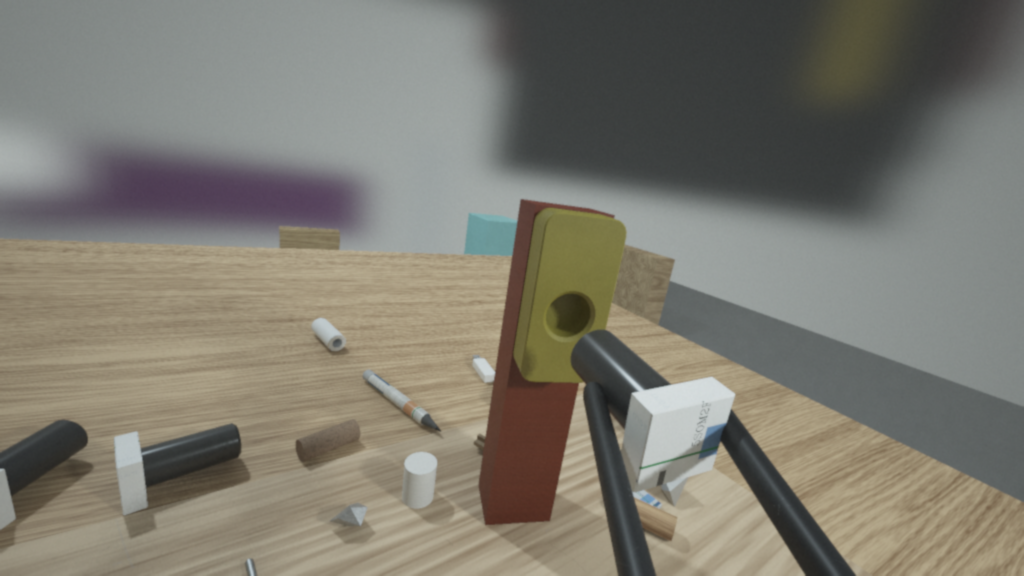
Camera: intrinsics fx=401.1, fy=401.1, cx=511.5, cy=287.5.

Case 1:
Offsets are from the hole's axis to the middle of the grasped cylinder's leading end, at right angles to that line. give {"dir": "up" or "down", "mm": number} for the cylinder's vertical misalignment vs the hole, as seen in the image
{"dir": "down", "mm": 6}
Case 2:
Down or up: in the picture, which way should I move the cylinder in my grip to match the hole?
up
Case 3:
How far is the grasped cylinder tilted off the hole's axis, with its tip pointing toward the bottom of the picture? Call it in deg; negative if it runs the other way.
-6
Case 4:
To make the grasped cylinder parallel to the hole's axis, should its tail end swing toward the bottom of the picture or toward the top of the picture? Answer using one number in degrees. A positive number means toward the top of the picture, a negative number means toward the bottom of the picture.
6
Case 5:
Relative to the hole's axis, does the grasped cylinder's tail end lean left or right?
Right
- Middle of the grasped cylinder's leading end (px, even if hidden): (592,351)
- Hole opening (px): (569,317)
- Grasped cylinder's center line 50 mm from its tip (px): (661,420)
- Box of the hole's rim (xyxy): [547, 294, 591, 338]
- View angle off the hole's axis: 29°
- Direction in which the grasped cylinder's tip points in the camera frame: [-0.33, -0.37, 0.87]
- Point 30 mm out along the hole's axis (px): (591,340)
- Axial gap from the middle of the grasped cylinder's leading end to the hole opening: 29 mm
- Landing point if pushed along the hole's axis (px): (571,327)
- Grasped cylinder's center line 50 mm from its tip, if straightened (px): (647,412)
